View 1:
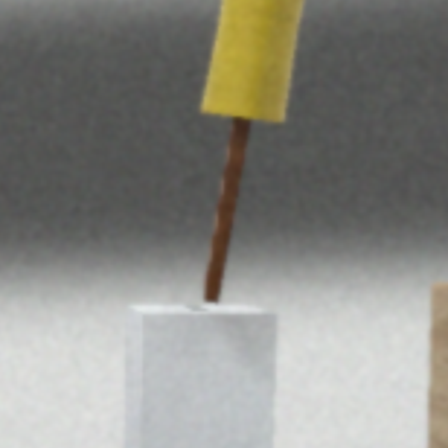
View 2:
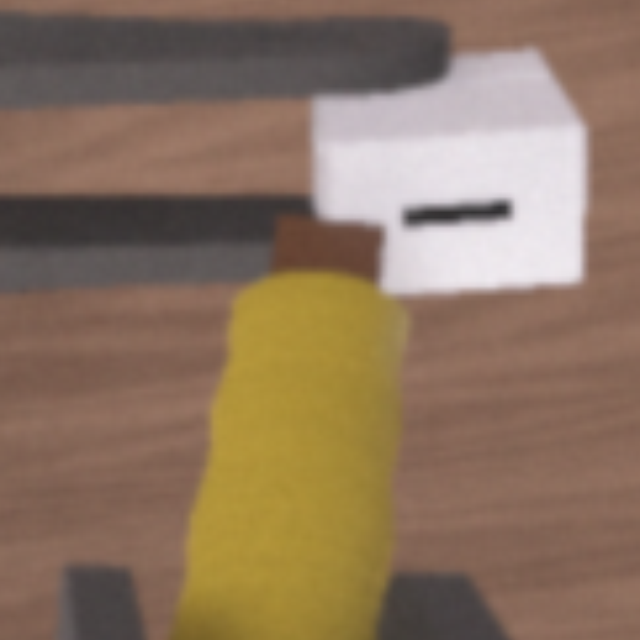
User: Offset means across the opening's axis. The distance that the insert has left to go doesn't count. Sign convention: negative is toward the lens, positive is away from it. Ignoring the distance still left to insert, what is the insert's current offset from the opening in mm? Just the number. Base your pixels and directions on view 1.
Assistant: -9.3
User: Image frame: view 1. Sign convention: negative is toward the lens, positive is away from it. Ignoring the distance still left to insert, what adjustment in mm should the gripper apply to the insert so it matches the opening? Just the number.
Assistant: 9.3
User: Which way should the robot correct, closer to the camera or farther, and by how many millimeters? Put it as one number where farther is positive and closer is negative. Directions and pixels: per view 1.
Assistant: +9.3 mm
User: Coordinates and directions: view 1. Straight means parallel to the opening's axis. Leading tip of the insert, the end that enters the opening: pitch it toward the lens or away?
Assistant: Toward the lens
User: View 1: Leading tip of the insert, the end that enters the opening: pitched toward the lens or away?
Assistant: Away
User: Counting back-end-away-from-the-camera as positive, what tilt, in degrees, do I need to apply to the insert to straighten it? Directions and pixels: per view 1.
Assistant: 6 degrees
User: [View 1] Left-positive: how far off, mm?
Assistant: -1.2 mm
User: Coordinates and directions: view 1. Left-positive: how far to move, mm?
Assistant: 1.2 mm
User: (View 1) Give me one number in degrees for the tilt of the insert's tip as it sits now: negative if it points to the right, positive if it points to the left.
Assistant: +9°
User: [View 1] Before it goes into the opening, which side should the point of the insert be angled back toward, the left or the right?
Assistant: It should be angled back toward the right.
